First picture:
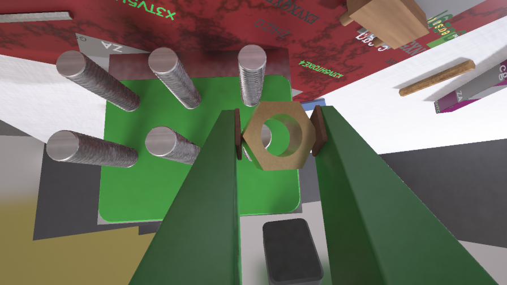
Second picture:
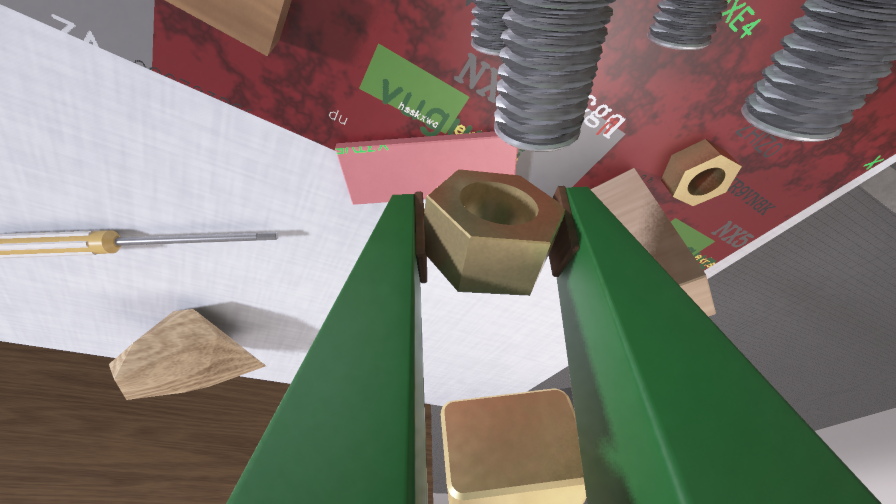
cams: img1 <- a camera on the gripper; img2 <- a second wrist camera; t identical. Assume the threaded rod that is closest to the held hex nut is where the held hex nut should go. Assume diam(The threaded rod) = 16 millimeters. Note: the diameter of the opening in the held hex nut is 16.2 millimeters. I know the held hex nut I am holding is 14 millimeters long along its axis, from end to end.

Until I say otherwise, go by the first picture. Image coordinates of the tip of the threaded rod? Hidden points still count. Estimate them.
[256, 136]
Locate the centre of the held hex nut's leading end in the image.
[272, 137]
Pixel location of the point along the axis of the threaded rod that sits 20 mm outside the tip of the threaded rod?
[258, 126]
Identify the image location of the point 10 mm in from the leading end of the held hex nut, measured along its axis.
[279, 136]
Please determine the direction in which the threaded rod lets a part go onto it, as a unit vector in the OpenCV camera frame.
[-0.02, 0.17, 0.98]
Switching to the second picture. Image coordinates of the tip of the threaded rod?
[535, 130]
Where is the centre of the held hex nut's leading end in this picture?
[498, 201]
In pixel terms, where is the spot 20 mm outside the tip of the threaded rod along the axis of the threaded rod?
[520, 212]
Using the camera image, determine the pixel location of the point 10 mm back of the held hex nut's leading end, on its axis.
[488, 240]
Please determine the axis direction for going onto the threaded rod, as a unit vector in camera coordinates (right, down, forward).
[-0.01, -0.68, -0.74]
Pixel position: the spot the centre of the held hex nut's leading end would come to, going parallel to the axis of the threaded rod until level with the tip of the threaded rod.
[505, 142]
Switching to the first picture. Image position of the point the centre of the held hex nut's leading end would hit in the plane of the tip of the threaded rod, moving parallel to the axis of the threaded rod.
[269, 142]
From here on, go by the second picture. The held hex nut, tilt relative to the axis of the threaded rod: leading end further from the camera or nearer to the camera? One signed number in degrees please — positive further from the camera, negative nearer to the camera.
10
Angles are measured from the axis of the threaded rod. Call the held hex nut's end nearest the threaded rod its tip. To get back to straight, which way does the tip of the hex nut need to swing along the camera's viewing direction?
Toward the camera
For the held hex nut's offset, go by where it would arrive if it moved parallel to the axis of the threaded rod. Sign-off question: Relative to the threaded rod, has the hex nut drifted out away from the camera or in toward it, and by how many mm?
In toward the camera, 5.2 mm
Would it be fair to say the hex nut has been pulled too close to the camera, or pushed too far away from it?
pulled
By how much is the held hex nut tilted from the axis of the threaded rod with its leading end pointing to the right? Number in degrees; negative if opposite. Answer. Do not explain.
7
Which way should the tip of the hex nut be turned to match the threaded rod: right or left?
Left
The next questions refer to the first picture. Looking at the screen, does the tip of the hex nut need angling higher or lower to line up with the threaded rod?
Lower
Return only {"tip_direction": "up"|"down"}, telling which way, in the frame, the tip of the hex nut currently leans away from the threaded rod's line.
{"tip_direction": "up"}
